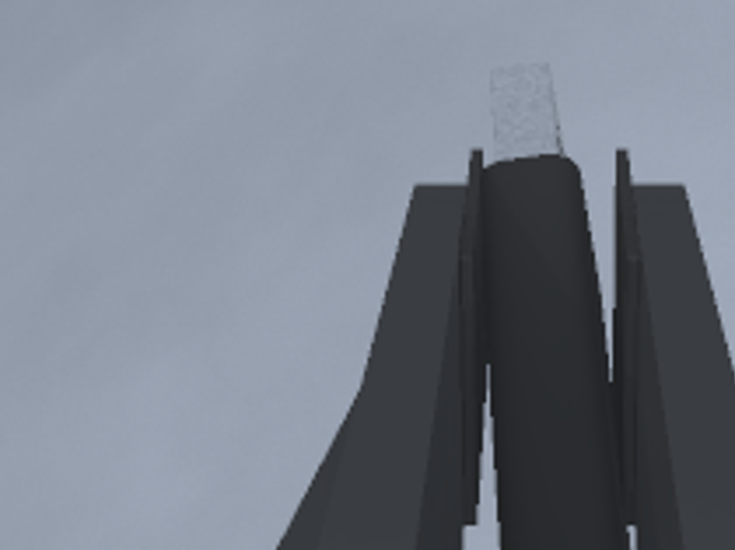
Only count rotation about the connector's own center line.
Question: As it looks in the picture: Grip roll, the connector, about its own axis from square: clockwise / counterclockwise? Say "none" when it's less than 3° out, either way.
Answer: Counterclockwise
